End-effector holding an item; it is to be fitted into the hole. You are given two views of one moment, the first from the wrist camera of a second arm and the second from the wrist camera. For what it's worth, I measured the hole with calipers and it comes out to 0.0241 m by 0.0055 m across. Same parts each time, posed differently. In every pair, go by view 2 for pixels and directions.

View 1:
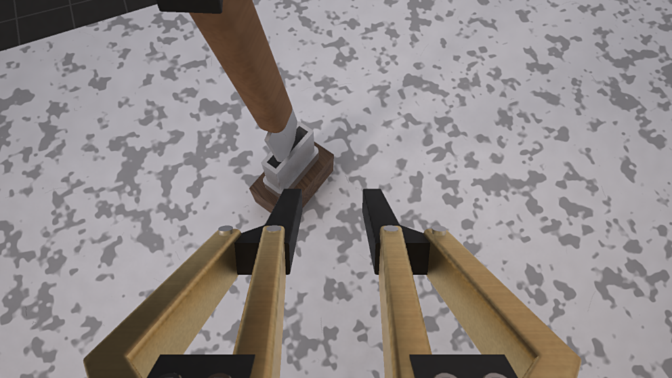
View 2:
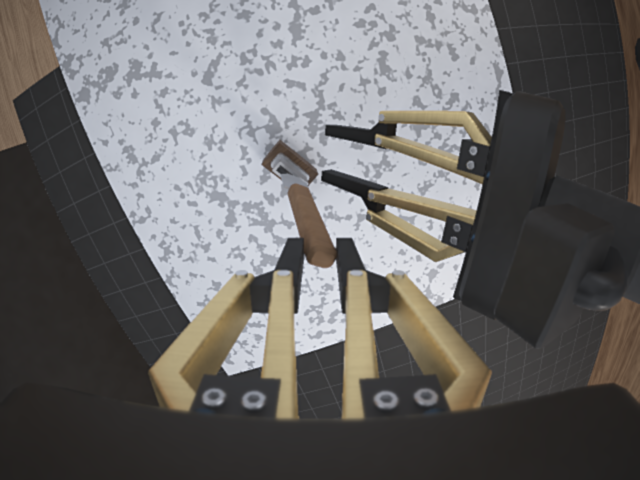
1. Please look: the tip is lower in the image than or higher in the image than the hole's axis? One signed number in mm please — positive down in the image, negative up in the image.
-2
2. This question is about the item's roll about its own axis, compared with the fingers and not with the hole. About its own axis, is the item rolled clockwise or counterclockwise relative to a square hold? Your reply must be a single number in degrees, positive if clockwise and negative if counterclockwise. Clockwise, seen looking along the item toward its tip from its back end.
25
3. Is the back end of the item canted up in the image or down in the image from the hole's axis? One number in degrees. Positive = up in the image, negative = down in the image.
-6
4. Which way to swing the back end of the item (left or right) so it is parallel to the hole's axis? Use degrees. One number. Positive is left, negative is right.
6

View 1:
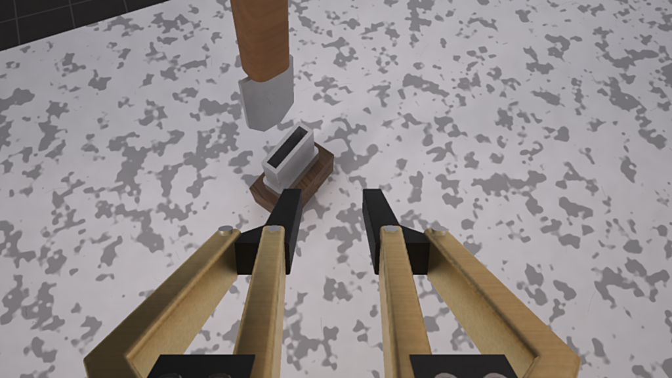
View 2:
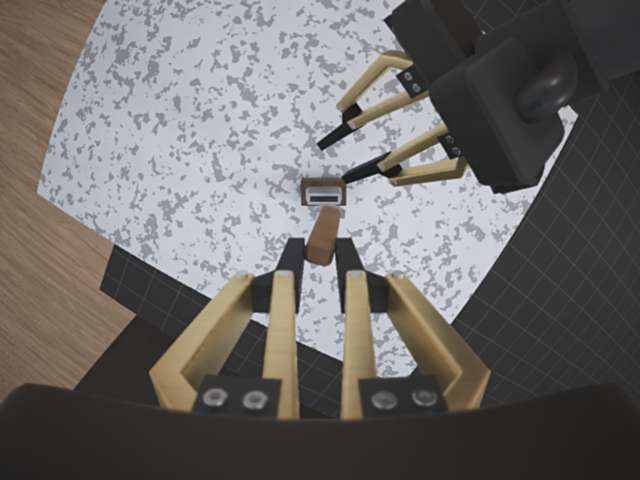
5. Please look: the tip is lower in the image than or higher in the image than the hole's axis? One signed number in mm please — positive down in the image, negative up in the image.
-1
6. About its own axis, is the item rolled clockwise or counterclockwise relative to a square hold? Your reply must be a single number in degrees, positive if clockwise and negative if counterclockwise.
15
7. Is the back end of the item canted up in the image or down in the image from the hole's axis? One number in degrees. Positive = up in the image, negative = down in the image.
0
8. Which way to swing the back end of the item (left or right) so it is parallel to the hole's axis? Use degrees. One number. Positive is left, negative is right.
-5

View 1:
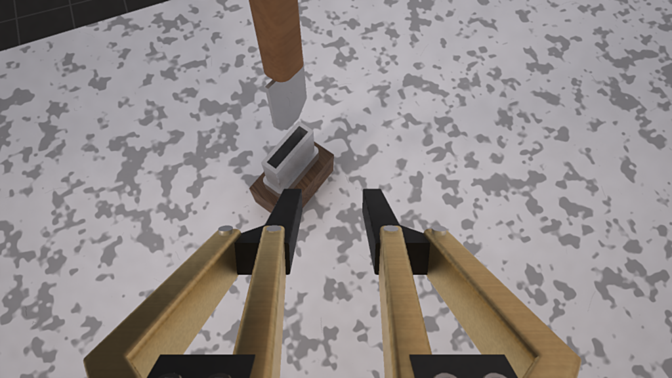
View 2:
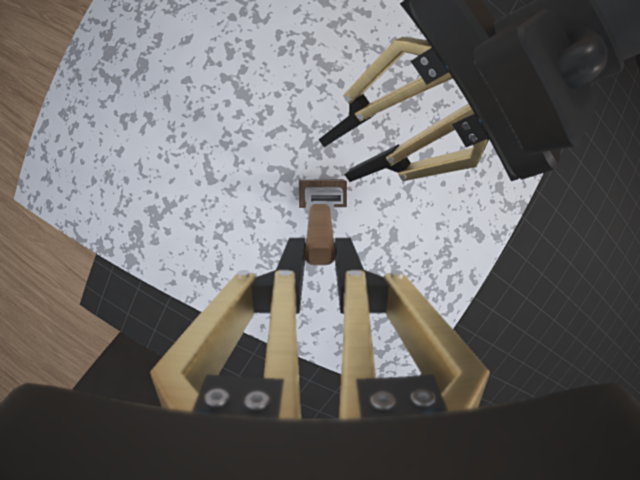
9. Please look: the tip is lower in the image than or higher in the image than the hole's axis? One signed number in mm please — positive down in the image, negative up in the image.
1
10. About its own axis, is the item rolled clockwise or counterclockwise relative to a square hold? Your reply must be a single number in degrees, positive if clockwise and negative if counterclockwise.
0
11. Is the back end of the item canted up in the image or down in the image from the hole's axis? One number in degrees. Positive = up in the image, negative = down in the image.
-5
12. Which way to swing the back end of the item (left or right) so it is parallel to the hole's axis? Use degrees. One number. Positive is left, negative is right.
-4
